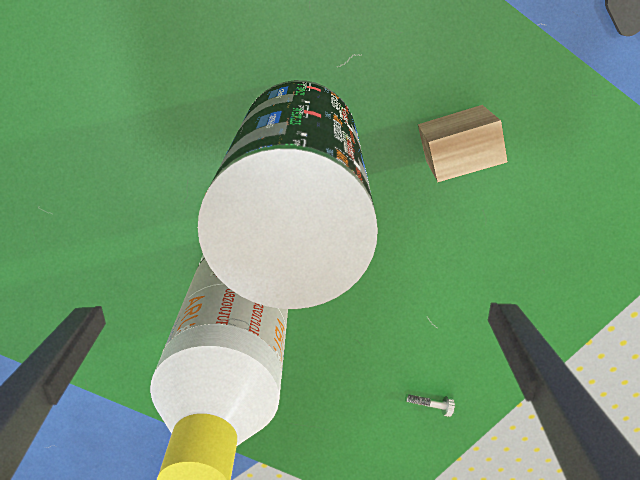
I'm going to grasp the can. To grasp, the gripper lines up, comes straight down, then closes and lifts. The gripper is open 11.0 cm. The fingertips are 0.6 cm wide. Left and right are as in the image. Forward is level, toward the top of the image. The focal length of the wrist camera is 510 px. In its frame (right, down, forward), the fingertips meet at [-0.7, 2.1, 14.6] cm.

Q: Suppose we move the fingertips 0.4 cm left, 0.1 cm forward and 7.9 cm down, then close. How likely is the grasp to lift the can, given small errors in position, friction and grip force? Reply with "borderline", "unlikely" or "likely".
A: likely

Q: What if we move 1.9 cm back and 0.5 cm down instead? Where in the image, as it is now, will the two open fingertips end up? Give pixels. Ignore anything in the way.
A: [122, 354] and [474, 351]

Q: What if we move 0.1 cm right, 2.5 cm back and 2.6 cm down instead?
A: [148, 328] and [457, 325]
